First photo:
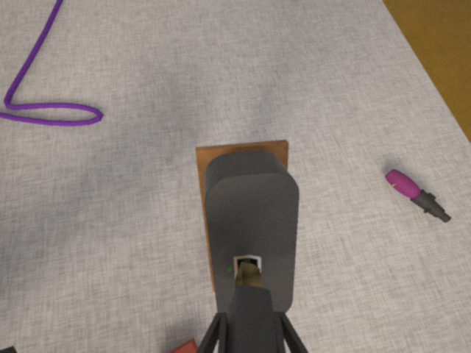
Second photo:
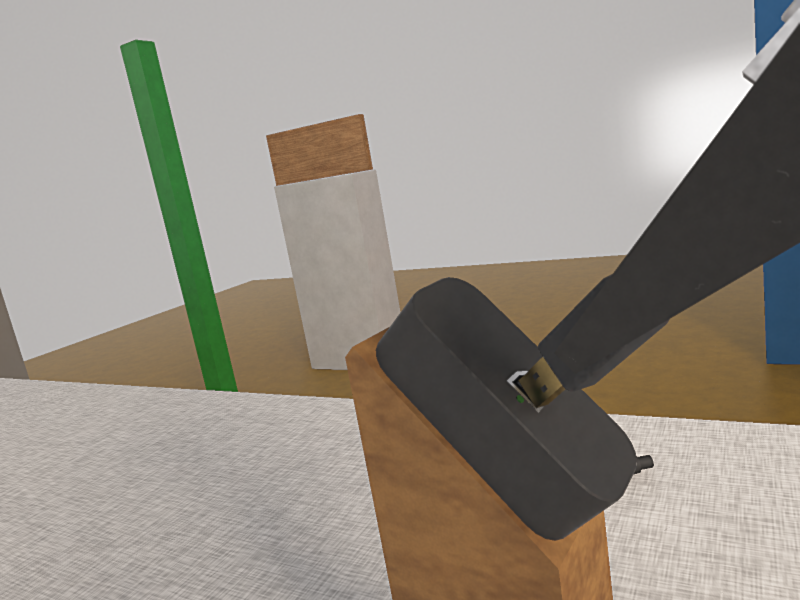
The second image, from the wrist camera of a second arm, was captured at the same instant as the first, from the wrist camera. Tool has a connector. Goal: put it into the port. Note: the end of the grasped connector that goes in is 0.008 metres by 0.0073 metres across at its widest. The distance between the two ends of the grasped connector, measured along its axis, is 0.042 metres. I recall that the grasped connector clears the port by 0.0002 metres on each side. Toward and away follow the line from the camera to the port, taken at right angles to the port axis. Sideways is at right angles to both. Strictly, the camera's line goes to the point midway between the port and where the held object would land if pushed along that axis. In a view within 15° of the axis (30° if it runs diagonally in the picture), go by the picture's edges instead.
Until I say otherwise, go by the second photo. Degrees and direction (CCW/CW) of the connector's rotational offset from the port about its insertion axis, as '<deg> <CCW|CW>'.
19 CW
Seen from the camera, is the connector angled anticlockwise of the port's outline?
No
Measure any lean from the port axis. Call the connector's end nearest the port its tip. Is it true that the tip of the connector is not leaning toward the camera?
Yes
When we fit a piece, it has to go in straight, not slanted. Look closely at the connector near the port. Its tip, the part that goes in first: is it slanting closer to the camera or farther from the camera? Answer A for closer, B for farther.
B
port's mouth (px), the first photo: [247, 266]
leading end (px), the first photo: [248, 271]
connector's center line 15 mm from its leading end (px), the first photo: [249, 307]
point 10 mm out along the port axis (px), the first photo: [252, 288]
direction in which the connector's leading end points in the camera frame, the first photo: [0.03, -0.43, 0.90]
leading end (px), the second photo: [536, 391]
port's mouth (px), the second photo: [530, 388]
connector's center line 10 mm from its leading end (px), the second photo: [560, 369]
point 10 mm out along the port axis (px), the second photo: [555, 364]
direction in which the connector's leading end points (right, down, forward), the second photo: [-0.41, 0.62, 0.67]
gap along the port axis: 0.7 mm
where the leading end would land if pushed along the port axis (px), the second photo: [534, 393]
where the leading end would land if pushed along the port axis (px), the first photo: [247, 269]
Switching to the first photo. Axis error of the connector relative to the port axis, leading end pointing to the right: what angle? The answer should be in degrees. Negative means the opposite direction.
+8
